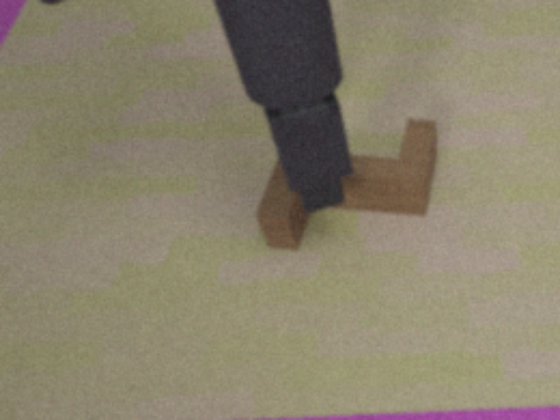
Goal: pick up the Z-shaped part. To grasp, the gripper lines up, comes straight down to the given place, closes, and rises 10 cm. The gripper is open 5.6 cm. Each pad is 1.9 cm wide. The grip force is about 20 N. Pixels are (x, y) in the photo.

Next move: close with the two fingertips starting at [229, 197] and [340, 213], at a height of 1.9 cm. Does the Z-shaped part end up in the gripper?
Yes
